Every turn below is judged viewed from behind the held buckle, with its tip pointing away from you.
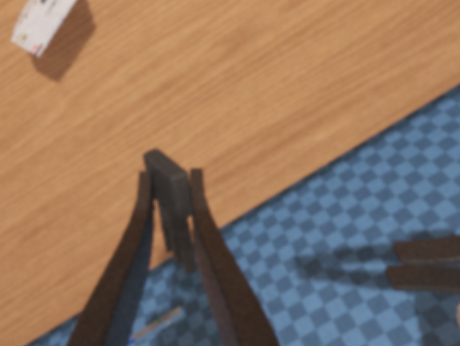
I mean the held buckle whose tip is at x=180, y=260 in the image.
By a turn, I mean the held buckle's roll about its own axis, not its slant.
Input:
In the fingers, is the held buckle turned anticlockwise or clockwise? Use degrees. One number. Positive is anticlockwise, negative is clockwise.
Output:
29

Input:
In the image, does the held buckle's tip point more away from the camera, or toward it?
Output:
Away
